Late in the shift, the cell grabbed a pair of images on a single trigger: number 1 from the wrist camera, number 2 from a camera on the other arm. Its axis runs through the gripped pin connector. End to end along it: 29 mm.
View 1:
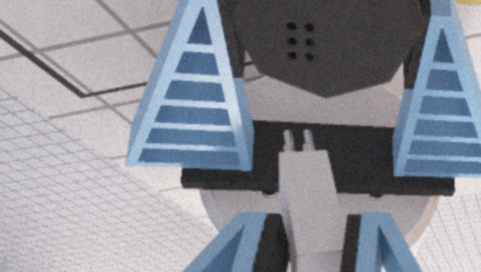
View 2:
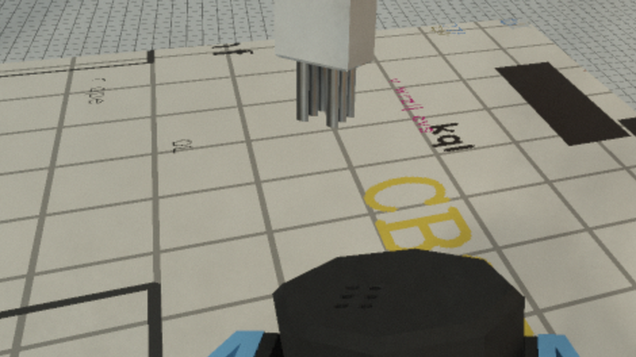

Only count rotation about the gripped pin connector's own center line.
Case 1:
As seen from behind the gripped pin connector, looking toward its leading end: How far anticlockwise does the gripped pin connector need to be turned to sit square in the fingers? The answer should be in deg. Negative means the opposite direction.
11

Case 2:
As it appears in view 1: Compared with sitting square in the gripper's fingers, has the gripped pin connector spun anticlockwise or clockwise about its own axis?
Clockwise
